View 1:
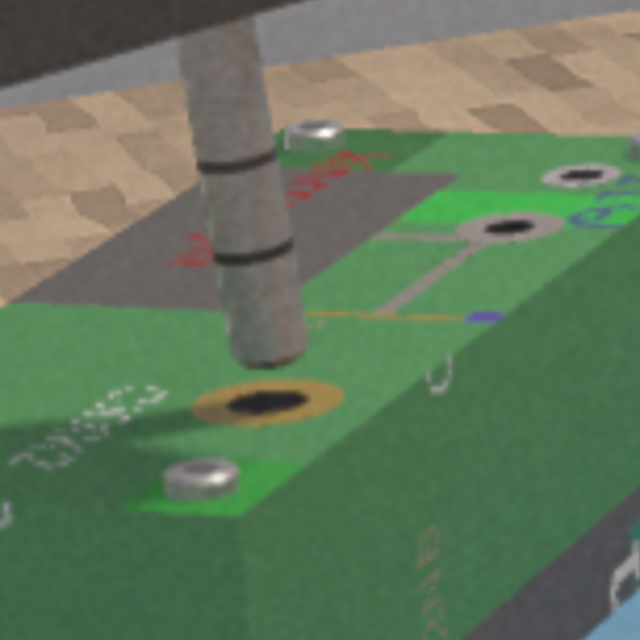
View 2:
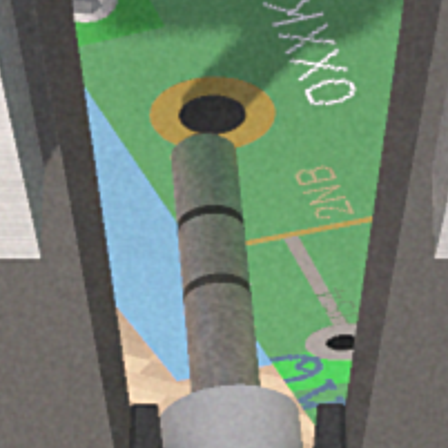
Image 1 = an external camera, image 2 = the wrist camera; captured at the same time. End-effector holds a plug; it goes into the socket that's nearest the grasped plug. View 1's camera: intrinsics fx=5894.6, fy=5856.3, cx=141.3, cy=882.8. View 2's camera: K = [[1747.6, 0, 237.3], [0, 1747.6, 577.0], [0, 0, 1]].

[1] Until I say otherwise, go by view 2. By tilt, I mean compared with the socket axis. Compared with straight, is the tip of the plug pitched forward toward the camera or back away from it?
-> The tip is pitched back away from the camera.

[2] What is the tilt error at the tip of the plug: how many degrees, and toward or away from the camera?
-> 3.3° away from the camera

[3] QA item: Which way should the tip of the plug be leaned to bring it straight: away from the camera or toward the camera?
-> The tip should be leaned 3.3° toward the camera.

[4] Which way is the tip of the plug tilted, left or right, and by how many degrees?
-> Left, 3.2 degrees

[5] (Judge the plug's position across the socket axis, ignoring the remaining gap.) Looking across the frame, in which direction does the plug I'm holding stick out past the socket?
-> To the left.

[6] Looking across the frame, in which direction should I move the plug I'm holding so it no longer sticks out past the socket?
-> To the right.

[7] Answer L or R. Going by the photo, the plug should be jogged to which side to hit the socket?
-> R
